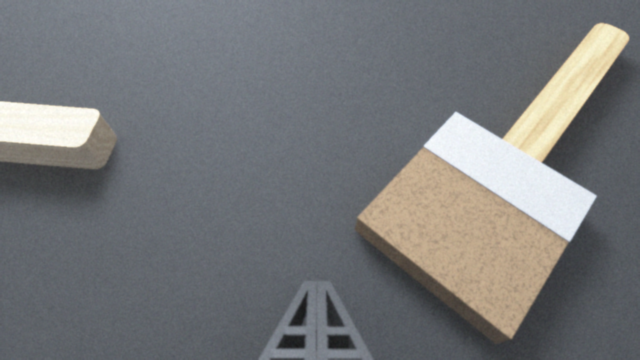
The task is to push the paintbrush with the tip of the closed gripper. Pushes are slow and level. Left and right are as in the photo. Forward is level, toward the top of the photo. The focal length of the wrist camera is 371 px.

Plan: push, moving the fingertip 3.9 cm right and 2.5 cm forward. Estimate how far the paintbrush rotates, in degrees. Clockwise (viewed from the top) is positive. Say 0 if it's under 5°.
0
